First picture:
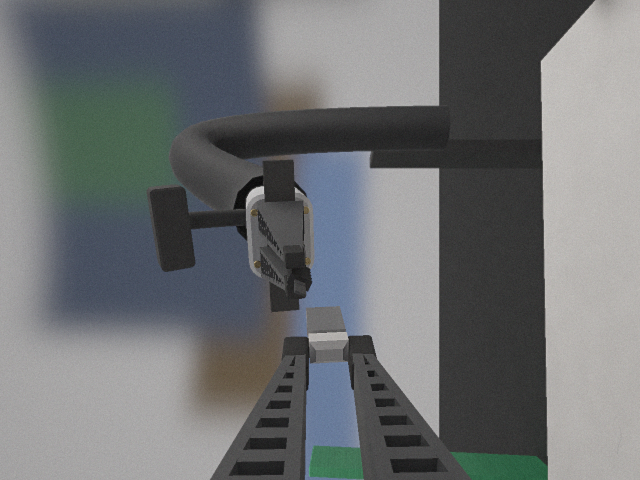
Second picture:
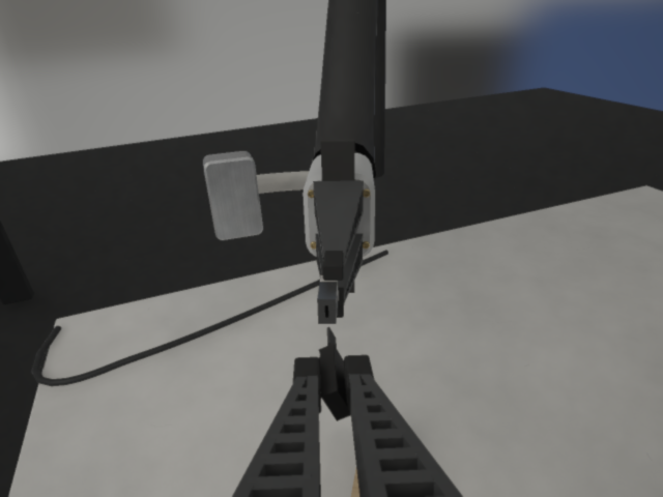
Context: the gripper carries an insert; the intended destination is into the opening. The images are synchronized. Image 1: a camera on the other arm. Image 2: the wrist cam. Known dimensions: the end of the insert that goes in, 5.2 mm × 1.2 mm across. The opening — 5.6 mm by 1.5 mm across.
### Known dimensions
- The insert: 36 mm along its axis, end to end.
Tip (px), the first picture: (300, 293)
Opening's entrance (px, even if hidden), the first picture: (323, 316)
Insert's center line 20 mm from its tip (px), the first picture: (299, 278)
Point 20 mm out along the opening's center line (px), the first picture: (318, 292)
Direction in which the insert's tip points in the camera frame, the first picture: [0.05, 0.24, -0.97]
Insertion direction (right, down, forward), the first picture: [0.06, 0.33, -0.94]
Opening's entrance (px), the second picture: (326, 311)
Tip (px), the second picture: (331, 332)
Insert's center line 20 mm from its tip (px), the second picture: (334, 368)
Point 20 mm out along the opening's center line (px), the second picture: (323, 339)
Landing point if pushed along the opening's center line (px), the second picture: (334, 296)
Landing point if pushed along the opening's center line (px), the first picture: (302, 326)
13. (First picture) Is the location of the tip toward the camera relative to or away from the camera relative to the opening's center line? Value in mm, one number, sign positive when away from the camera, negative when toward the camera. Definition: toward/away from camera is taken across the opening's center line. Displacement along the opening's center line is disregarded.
2.6
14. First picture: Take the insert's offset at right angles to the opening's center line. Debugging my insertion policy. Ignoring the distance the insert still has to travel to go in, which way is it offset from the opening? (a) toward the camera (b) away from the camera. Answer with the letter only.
b
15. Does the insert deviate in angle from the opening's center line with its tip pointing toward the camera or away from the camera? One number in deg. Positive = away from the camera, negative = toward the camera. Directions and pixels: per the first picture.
-5
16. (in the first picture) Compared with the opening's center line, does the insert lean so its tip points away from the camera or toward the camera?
Toward
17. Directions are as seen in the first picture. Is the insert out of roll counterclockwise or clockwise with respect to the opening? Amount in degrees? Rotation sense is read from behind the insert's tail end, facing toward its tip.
25° counterclockwise
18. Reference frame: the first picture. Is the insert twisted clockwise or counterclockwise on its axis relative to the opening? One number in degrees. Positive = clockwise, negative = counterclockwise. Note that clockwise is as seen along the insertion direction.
-25
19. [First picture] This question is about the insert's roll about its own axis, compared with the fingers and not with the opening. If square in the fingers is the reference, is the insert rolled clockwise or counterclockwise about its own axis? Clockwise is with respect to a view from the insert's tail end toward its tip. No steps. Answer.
Counterclockwise
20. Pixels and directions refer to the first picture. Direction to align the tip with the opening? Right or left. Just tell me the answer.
Right
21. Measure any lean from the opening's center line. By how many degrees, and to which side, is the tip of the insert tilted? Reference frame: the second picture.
5° to the left
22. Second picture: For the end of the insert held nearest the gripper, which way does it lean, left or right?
right
